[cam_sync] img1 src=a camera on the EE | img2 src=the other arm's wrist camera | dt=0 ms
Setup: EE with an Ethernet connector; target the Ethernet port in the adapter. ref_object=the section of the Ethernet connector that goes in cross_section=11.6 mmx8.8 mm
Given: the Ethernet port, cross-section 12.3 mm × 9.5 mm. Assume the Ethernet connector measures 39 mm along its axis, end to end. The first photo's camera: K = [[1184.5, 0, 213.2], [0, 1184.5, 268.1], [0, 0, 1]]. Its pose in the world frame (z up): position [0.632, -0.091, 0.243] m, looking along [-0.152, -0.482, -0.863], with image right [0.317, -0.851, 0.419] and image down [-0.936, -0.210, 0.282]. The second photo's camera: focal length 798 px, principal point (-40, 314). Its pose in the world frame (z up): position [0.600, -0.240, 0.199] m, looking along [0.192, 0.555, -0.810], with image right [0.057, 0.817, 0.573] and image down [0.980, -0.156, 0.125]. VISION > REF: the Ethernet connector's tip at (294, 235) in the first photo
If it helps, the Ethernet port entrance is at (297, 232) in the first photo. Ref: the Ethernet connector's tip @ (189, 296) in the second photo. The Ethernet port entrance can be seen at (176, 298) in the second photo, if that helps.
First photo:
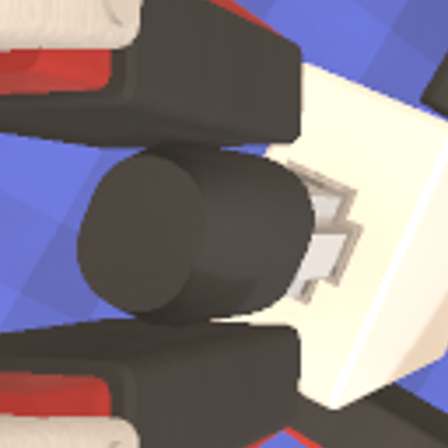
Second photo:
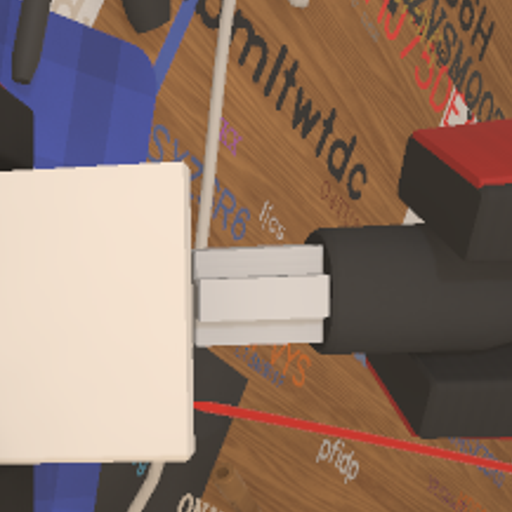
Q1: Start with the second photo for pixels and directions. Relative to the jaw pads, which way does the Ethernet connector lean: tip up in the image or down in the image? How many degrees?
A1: 0 degrees
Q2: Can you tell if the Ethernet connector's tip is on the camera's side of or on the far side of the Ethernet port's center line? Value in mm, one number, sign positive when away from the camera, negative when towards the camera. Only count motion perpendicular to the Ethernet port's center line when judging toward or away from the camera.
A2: -0.2
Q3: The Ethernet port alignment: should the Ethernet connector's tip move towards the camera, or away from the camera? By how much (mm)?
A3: 0.2 mm away
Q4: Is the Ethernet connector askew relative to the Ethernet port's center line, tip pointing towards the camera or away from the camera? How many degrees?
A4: 0 degrees
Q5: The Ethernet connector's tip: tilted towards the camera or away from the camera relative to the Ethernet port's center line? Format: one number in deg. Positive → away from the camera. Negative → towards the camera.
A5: 0
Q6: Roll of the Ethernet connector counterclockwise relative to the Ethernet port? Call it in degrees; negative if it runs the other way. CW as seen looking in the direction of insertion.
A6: 0
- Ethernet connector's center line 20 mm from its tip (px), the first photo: (228, 234)
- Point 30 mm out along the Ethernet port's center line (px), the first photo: (193, 231)
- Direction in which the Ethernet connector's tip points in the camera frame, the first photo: [0.37, -0.02, 0.93]
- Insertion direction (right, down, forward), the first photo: [0.37, -0.02, 0.93]
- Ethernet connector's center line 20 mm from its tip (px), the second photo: (357, 290)
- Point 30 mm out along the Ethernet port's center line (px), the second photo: (428, 289)
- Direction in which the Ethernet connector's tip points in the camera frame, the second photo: [-0.99, 0.04, 0.11]
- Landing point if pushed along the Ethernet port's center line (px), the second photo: (176, 296)
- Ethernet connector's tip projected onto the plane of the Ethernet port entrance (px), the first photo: (298, 235)
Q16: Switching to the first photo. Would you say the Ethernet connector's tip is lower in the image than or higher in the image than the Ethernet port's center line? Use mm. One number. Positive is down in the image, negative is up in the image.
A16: 0.3
